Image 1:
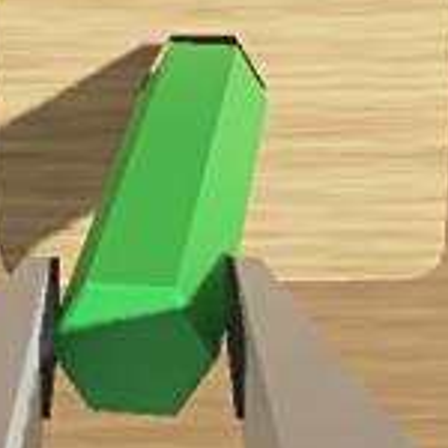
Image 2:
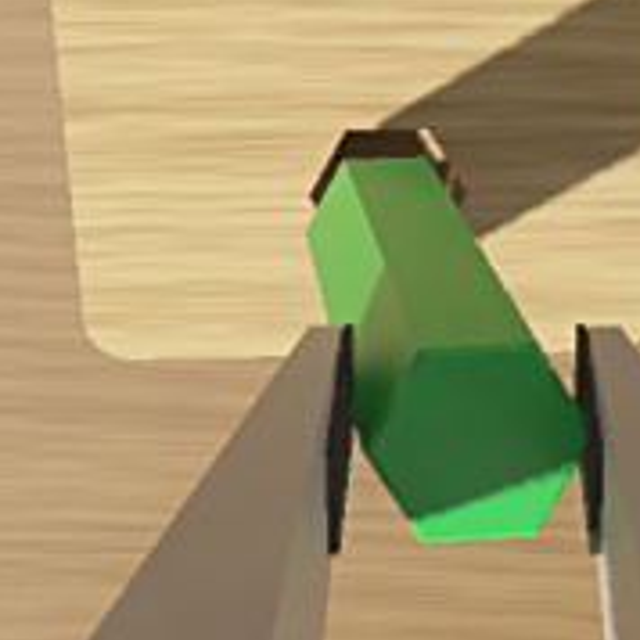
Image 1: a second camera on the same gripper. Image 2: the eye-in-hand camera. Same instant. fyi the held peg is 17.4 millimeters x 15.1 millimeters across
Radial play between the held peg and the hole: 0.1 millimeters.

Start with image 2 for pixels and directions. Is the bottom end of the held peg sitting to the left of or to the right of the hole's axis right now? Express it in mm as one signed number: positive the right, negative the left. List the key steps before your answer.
Tip at (385, 226), hole at (387, 195)
Gap along the axis ≈ 7.1 mm
Pushed straight in, it lands at (388, 202)
Its miss has a component of 1.4 px to the right
Scale that way ≈ 9.09 px/mm
Offset = 1.4 / 9.09 = 0.2 mm
Answer: 0.2
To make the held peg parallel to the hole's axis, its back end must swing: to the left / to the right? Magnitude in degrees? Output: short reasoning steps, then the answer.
Tip at (385, 226)
50 mm back along its center line: (451, 378)
If it were straight, that would be at (361, 454)
The difference has a component of 80.9 px to the right
At about 12.32 px/mm, that's 80.9 / 12.32 = 6.6 mm
Its back end leans asin(6.6 / 50) = 8° that way, so its tip points to the left
Answer: Left, 8°
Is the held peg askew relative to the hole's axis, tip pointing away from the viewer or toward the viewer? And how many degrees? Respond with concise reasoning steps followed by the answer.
Tip at (385, 226)
50 mm back along its center line: (451, 378)
If it were straight, that would be at (361, 454)
The difference has a component of 79.6 px toward the viewer
At about 11.0 px/mm, that's 79.6 / 11.0 = 7.2 mm
Its back end leans asin(7.2 / 50) = 8° that way, so its tip points away from the viewer
Answer: Away, 8°
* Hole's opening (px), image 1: (202, 88)
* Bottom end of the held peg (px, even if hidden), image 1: (204, 95)
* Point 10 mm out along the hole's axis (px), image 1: (205, 108)
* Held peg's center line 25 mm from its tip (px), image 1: (181, 176)
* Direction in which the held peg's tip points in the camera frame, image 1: [0.14, -0.46, 0.88]
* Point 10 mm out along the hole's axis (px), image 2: (384, 229)
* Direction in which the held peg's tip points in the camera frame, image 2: [-0.14, -0.22, 0.96]
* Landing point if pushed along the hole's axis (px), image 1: (202, 81)
